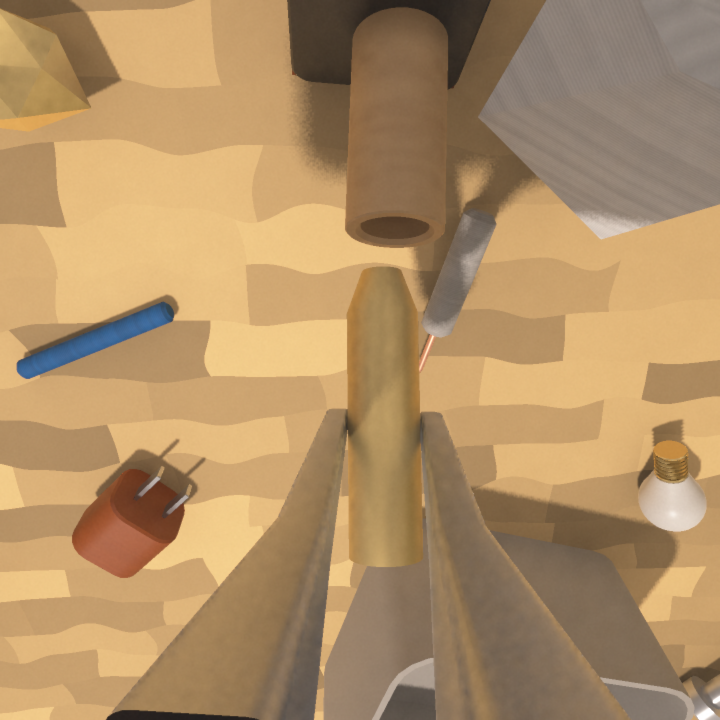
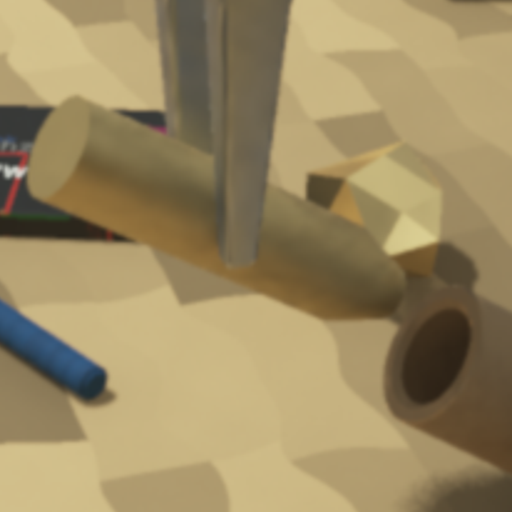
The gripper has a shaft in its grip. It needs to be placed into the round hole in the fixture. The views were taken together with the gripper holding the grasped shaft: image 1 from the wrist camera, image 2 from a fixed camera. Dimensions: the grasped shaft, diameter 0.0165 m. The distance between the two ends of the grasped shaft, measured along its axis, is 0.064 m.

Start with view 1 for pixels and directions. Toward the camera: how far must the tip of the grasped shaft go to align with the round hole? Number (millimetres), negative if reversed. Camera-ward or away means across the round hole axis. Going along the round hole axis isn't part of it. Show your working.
View 1: leading end at (381, 271), round hole at (394, 231)
View 2: leading end at (386, 292), round hole at (430, 353)
Let g be the gap along the axis, d the offset away from view 1's camera, and s the offset to the right in view 1
s ≈ -2.8 mm
In view 1 it looks 9.1 mm out along the axis: 0.94 g + 0.35 d = 9.1
In view 2 it looks -5.6 mm across the axis (down is positive): 0.98 d + 0.19 s = -5.6
Solving: g = 11.6 mm, d = -5.2 mm
Answer: -5.2
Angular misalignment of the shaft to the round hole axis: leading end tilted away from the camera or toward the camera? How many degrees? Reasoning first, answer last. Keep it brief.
Leading end at (381, 271)
50 mm back along its center line: (384, 490)
If it were straight, that would be at (374, 491)
The difference has a component of 0.8 px away from the camera
At about 0.46 px/mm, that's 0.8 / 0.46 = 1.7 mm
Its tail end leans asin(1.7 / 50) = 2° that way, so its leading end points toward the camera
Answer: toward, 2°
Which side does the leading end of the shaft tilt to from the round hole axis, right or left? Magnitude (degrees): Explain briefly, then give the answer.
Leading end at (381, 271)
50 mm back along its center line: (384, 490)
If it were straight, that would be at (374, 491)
The difference has a component of 10.2 px right
At about 4.5 px/mm, that's 10.2 / 4.5 = 2.3 mm
Its tail end leans asin(2.3 / 50) = 3° that way, so its leading end points left
Answer: left, 3°
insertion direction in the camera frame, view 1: [0.04, -0.99, 0.13]
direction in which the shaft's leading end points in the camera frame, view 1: [-0.01, -1.00, 0.10]
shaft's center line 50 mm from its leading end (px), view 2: (137, 182)
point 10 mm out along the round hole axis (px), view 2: (384, 330)
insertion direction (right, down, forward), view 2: [0.80, 0.41, 0.44]
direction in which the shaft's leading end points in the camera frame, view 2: [0.80, 0.36, 0.47]
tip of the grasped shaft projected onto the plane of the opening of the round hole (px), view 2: (439, 319)
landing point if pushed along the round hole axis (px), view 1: (383, 223)
